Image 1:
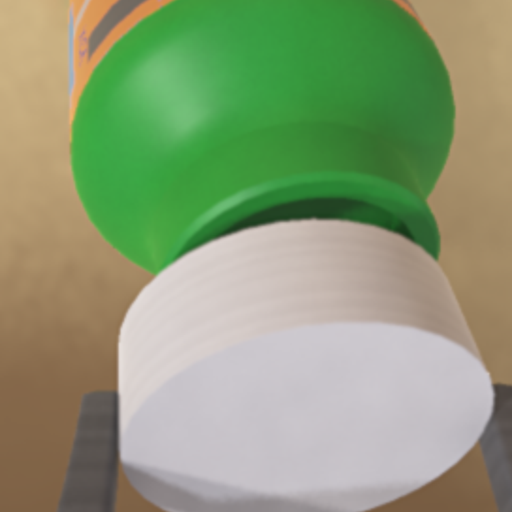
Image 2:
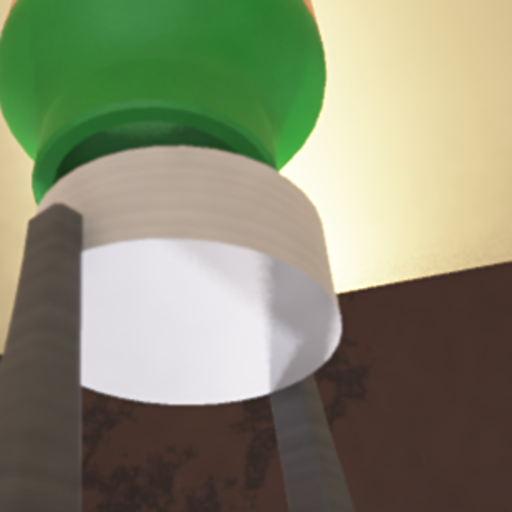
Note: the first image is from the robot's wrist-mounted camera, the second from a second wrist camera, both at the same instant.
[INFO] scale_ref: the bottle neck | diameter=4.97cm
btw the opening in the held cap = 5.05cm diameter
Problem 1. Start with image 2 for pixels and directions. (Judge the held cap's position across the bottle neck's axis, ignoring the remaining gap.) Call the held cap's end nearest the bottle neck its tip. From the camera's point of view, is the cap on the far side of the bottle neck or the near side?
The far side

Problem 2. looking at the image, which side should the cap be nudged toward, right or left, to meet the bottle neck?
left

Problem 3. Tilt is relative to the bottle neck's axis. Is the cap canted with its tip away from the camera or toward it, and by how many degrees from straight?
Tip toward the camera, 3°
